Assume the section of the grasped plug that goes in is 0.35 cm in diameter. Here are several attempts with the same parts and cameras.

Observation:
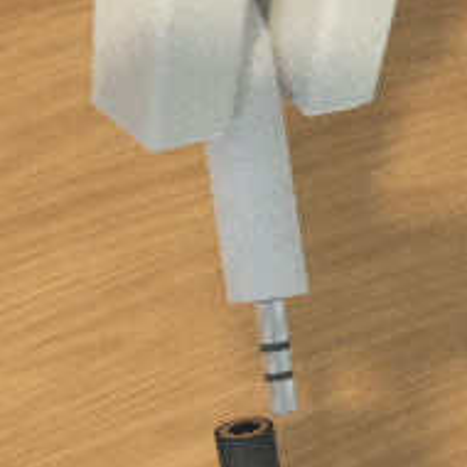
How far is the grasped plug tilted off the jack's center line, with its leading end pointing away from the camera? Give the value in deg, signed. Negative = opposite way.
-11
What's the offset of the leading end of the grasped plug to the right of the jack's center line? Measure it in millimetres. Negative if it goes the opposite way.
5

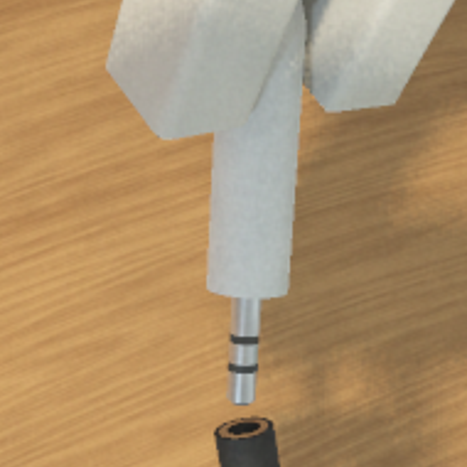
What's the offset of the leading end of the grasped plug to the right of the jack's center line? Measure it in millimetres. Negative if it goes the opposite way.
0

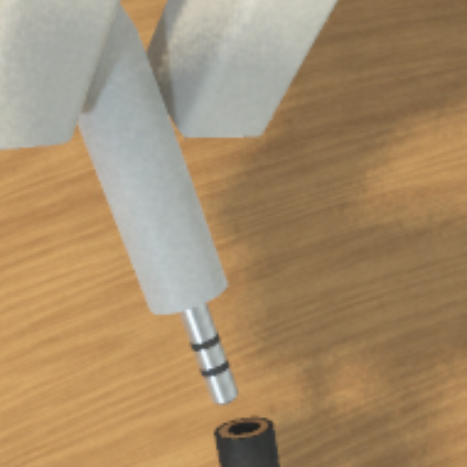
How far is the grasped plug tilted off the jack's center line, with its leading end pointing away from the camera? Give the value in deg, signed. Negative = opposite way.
6
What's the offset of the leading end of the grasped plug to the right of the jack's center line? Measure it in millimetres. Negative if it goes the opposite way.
-2

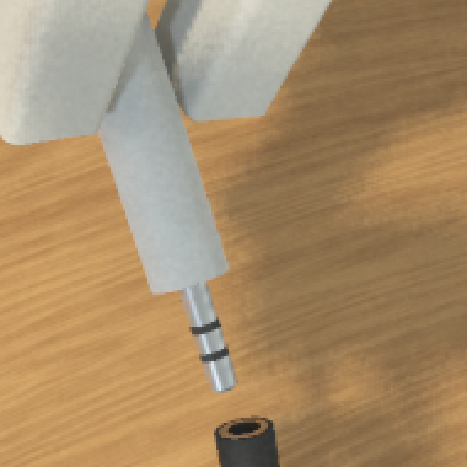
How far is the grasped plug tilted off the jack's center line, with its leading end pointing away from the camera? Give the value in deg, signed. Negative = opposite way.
-2
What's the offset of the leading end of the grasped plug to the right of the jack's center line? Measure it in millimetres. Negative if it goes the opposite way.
-1

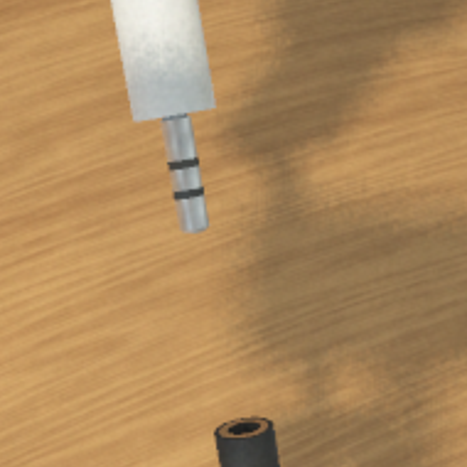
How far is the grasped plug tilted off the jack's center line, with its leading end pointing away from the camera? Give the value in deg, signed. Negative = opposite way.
0
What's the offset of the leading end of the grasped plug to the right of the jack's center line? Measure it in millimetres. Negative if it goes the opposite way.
-2

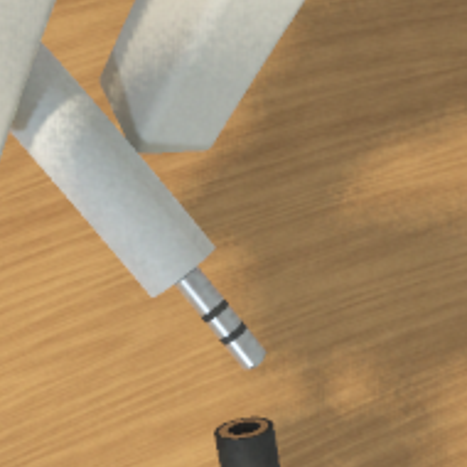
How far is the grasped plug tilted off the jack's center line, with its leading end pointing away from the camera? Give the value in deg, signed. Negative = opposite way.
-3
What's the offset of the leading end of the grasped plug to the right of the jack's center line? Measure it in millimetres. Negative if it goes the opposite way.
3

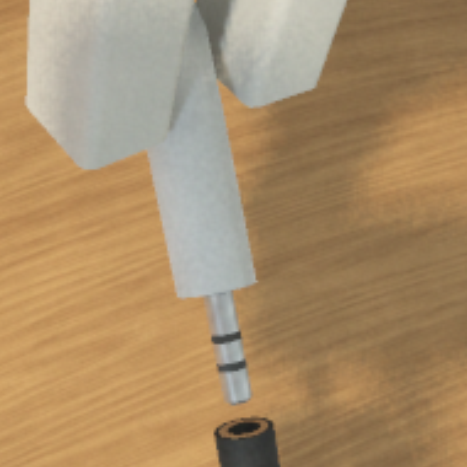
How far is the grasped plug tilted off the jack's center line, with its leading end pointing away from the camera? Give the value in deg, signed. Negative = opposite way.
-6
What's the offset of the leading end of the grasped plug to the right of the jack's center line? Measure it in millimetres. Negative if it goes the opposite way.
0

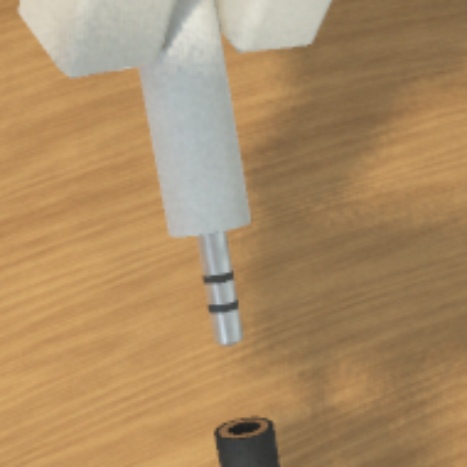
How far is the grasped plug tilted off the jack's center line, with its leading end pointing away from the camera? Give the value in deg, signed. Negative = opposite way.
0
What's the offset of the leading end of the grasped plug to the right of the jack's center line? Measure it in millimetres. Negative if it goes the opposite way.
0
